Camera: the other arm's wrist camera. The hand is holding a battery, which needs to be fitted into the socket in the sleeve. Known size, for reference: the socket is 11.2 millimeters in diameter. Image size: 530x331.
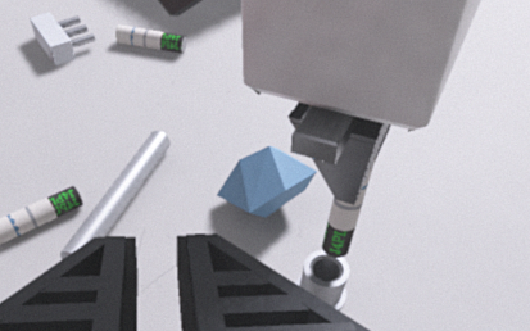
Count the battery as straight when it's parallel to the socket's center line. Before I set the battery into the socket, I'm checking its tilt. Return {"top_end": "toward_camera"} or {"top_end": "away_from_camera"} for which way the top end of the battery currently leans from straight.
{"top_end": "away_from_camera"}
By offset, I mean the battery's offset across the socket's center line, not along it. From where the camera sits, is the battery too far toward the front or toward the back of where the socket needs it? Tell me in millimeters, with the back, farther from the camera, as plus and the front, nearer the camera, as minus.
+3 mm
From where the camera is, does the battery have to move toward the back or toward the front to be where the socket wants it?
front
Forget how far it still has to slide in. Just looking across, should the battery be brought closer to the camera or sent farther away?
closer
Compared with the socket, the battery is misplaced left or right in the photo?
Right
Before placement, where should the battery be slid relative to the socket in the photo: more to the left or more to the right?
It should be slid more to the left.
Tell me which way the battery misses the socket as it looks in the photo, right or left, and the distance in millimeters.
Right, 1 millimeter
